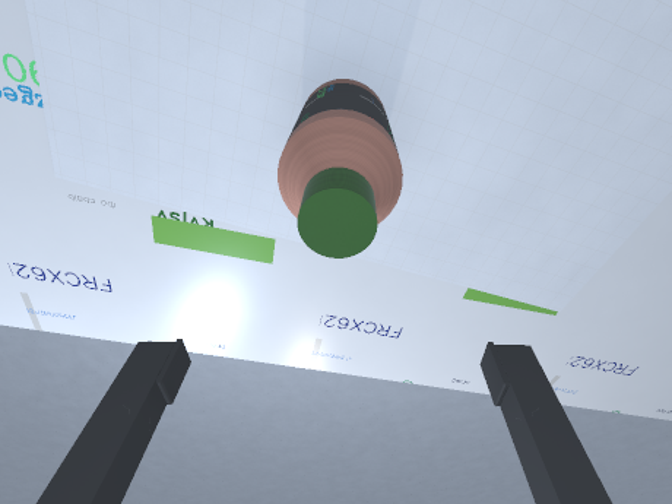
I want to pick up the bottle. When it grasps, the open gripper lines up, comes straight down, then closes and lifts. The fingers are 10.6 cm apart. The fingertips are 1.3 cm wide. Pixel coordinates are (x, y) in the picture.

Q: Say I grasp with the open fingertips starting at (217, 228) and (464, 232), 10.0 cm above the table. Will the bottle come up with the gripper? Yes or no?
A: No
